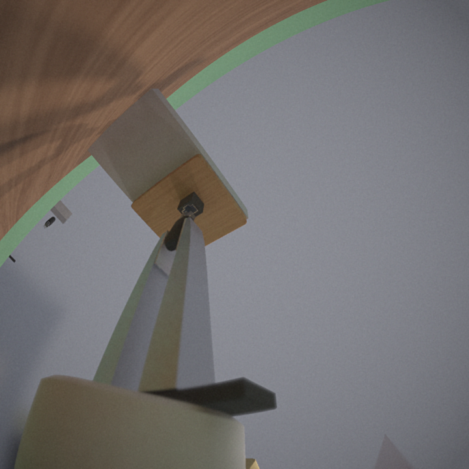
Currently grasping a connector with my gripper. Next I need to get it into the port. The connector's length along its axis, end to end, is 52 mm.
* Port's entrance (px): x=189, y=211
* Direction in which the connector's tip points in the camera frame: [0.05, -0.43, 0.90]
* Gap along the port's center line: 11 mm
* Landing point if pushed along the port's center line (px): x=189, y=211
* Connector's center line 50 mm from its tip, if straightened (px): x=178, y=253

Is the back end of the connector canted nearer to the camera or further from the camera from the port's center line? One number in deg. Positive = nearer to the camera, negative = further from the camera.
8

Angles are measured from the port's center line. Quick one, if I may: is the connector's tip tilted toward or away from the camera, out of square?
Away

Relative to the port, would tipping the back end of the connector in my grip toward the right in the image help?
Yes

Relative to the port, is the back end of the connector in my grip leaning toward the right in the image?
No
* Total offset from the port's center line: 0 mm
